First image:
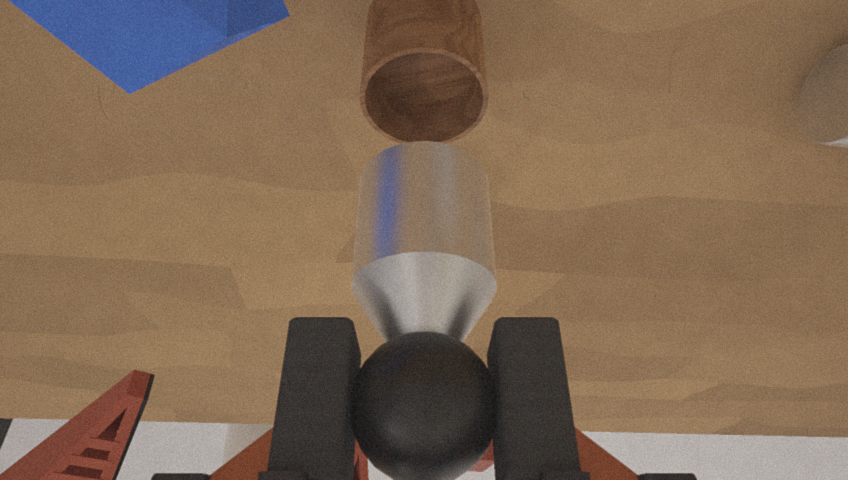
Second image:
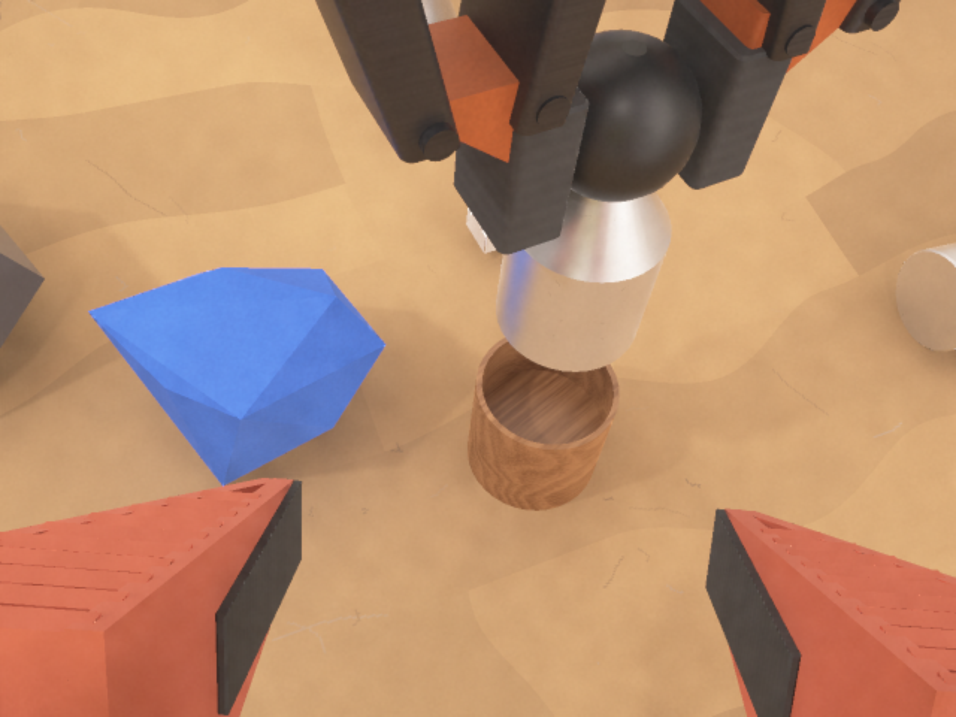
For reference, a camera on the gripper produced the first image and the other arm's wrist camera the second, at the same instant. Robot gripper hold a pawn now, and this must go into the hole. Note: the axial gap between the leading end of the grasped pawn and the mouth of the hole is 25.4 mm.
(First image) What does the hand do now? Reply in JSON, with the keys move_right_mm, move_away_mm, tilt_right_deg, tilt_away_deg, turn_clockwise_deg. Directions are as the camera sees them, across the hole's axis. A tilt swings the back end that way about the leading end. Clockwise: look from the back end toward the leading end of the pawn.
{"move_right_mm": 0.0, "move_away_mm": 0.0, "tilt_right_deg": 0, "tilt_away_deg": 0, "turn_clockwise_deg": 0}
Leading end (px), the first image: [424, 184]
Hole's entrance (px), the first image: [424, 102]
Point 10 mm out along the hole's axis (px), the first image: [424, 132]
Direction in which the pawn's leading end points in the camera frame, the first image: [0.00, -0.83, 0.56]
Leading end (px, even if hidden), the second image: [566, 313]
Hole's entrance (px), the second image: [548, 386]
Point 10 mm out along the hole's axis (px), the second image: [554, 359]
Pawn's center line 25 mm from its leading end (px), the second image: [590, 222]
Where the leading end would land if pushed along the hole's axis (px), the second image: [548, 386]
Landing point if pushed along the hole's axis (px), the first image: [424, 102]
